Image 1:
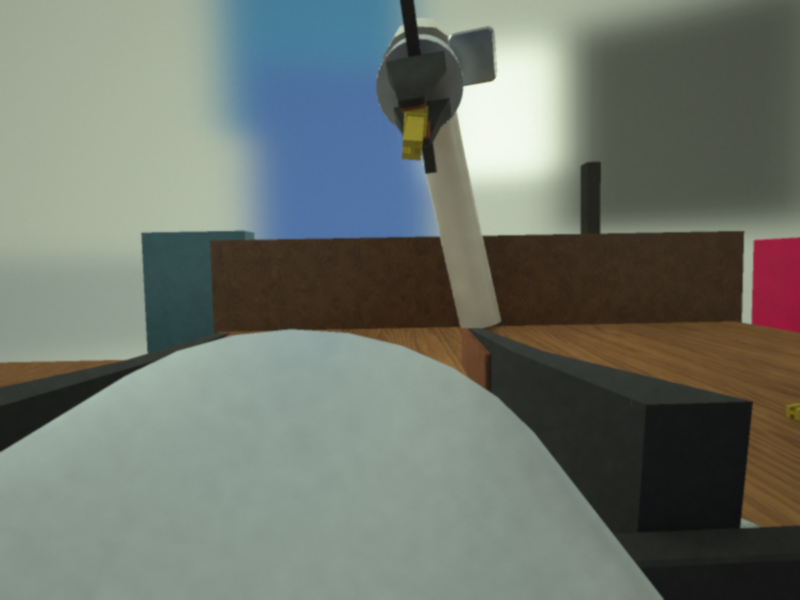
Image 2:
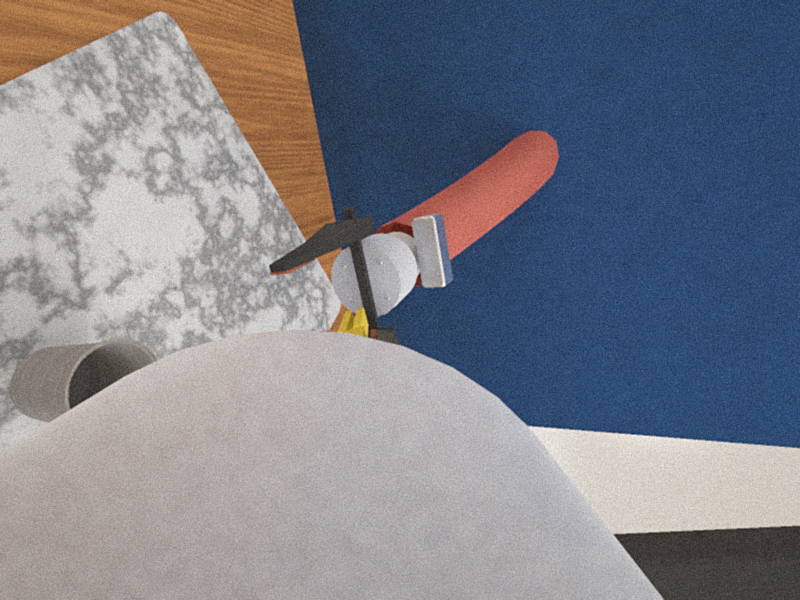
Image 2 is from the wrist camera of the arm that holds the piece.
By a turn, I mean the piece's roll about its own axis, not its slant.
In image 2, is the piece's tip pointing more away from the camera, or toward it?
away
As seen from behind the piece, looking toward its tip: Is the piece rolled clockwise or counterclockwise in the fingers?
counterclockwise
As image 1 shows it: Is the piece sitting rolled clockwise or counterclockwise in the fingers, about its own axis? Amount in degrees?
14 deg clockwise
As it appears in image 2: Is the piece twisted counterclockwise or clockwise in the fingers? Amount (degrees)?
14 deg counterclockwise
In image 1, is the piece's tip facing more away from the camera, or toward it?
toward
